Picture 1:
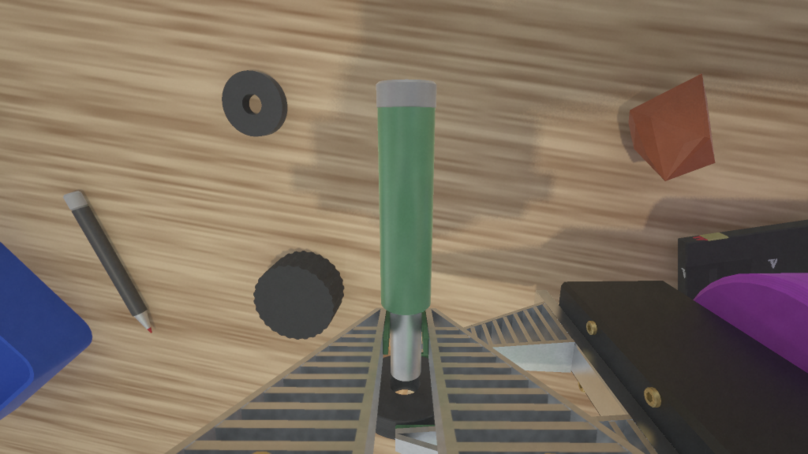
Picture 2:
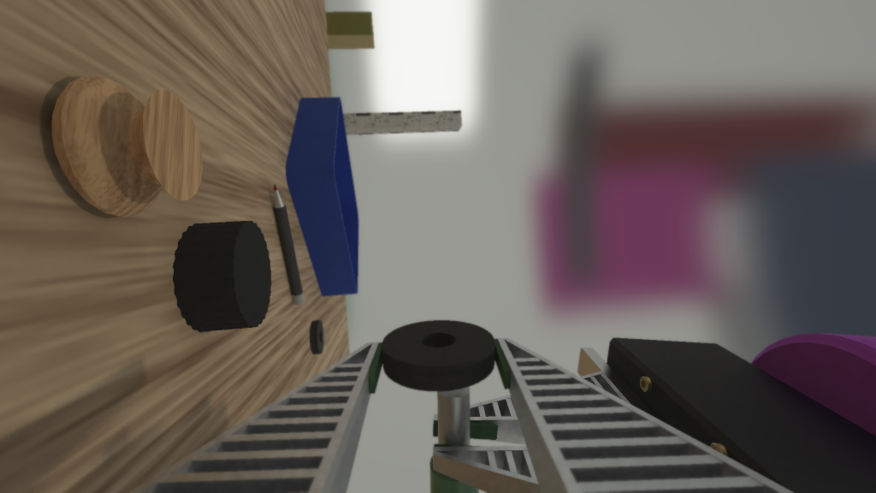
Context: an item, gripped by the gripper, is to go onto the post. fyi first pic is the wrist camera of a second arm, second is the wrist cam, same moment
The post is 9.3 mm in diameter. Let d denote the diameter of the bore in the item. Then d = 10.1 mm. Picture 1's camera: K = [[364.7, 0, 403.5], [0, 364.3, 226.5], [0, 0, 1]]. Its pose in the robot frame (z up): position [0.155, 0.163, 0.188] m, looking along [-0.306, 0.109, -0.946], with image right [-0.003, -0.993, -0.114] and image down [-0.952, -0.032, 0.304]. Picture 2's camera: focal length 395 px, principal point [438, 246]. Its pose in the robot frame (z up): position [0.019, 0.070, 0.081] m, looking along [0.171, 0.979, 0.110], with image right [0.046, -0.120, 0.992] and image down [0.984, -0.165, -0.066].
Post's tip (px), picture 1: [405, 370]
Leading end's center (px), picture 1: [404, 383]
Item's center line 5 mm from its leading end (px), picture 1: [404, 395]
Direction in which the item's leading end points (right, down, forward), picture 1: [0.00, -0.96, -0.29]
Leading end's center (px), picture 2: [438, 362]
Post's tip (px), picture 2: [453, 388]
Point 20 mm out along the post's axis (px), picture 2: [452, 321]
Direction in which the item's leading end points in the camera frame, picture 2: [0.03, 0.98, 0.17]
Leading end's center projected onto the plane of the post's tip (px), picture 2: [439, 388]
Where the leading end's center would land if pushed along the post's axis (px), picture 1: [404, 362]
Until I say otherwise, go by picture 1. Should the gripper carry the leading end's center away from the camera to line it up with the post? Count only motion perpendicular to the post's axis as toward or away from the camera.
No
